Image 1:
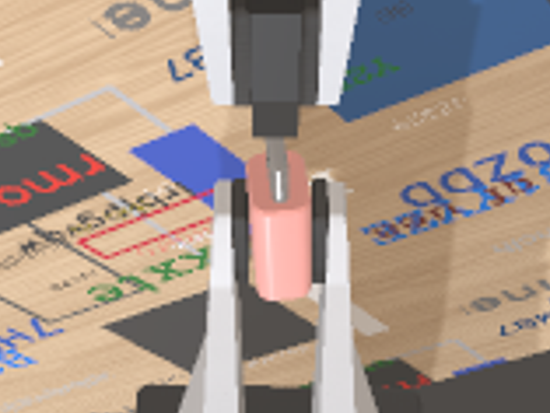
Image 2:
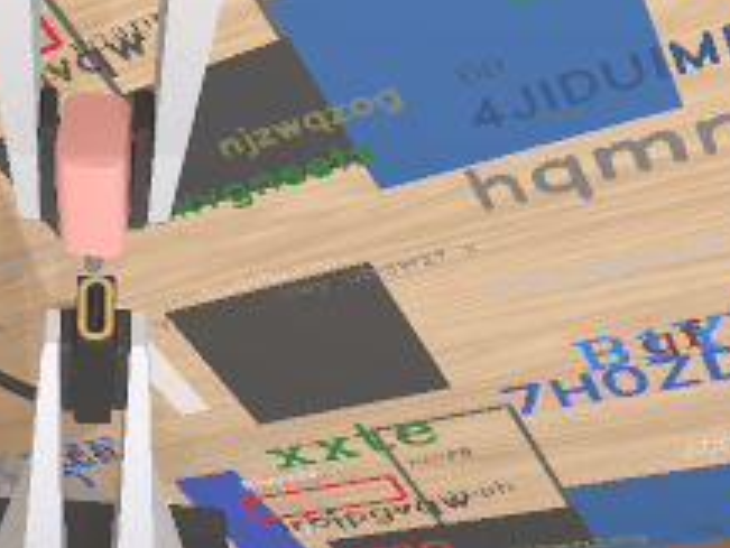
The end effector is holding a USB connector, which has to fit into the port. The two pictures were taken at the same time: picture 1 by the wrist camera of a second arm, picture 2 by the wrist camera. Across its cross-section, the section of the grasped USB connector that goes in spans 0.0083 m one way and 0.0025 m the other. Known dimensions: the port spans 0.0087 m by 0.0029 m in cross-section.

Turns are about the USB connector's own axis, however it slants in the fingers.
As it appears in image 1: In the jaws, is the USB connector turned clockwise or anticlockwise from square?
anticlockwise
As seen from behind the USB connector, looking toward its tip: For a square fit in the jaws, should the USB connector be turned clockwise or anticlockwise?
anticlockwise
